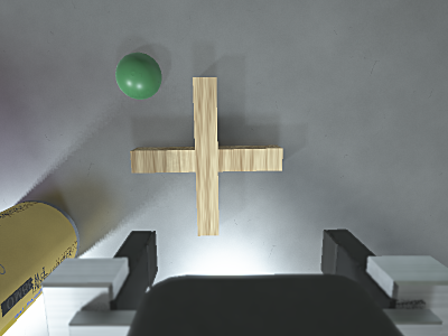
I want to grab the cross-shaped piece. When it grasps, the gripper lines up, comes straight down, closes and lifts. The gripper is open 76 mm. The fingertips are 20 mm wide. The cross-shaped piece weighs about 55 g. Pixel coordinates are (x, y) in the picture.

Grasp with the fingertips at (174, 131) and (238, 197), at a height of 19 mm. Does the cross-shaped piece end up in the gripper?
Yes
